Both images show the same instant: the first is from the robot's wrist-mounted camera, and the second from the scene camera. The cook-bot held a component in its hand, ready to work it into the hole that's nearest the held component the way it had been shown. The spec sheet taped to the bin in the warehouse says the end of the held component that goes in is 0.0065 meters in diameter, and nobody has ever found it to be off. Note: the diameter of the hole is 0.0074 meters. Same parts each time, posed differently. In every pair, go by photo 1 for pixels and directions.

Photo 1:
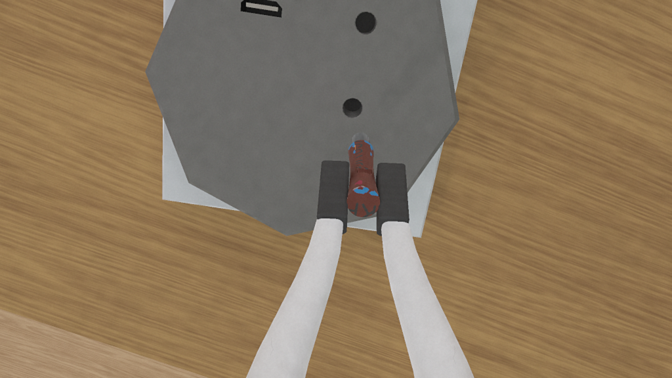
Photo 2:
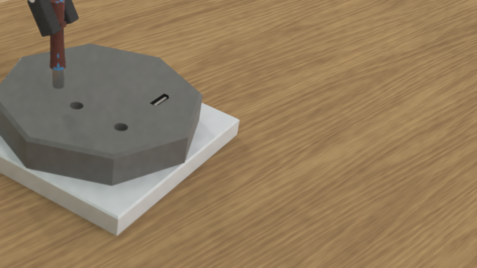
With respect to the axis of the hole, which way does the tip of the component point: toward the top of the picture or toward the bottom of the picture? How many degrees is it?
3 degrees up
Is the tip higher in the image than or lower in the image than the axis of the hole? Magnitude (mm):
9.7 mm lower
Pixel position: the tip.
(360, 140)
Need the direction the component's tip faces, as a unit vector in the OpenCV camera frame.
[0.03, -0.41, 0.91]

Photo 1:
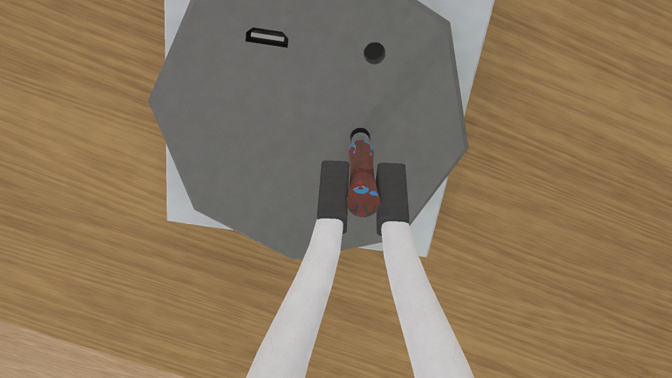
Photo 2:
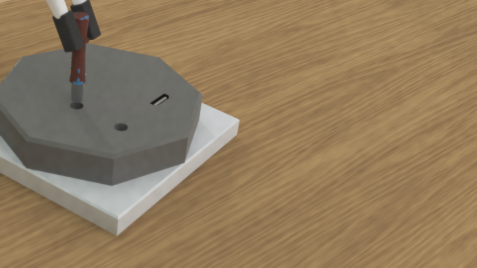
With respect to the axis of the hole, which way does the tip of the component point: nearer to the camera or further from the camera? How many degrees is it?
0 degrees
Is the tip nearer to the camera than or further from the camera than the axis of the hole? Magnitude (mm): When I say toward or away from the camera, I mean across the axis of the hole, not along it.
0.0 mm
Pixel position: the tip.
(360, 140)
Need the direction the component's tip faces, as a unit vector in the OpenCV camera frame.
[0.03, -0.41, 0.91]

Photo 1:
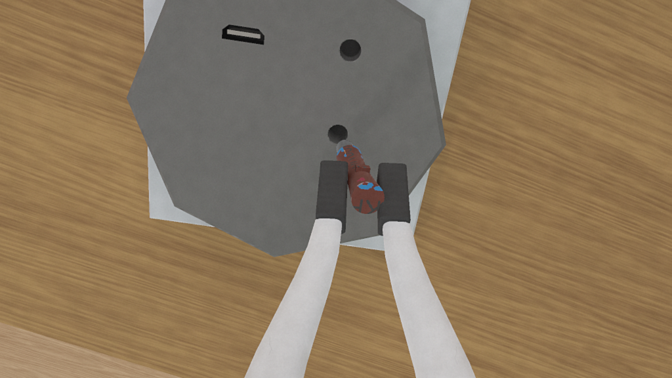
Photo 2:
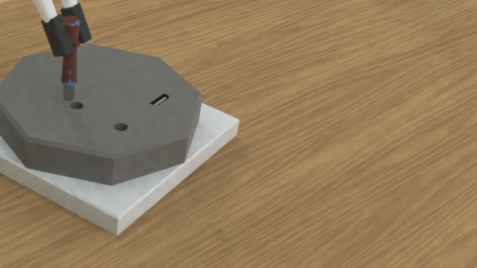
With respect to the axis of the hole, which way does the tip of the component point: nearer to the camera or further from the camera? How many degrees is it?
5 degrees further
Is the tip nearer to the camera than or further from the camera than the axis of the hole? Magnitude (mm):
3.3 mm further
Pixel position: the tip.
(345, 148)
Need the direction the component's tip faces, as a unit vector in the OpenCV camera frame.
[-0.10, -0.33, 0.94]

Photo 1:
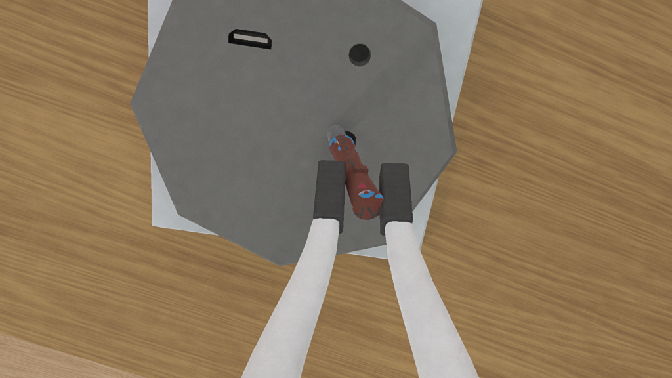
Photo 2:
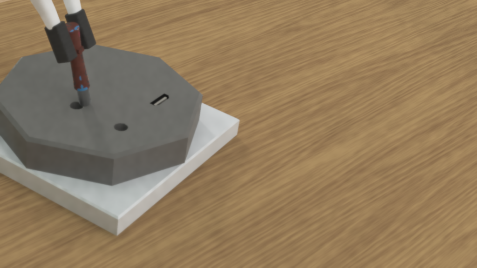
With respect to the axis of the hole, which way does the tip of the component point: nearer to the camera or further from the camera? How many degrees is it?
5 degrees nearer
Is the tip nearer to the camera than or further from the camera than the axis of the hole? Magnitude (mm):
2.8 mm nearer
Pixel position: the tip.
(335, 133)
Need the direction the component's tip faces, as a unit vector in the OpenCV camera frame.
[-0.17, -0.47, 0.86]
